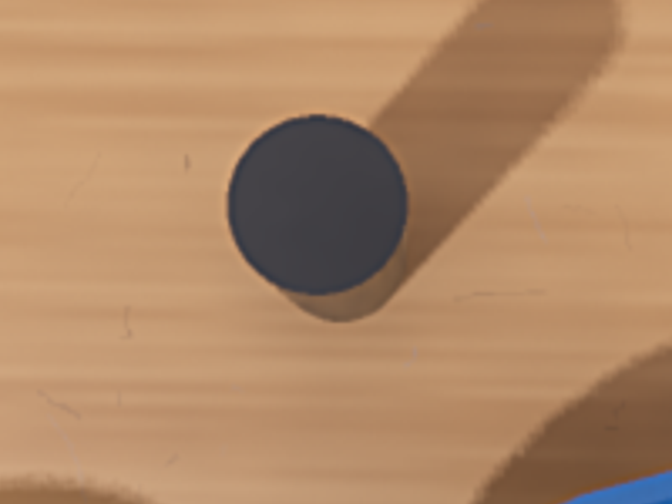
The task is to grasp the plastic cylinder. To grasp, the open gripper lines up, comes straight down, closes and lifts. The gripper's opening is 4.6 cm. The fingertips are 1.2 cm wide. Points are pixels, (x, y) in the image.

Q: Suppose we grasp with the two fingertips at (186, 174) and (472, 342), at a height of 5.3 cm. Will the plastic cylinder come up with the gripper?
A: Yes.
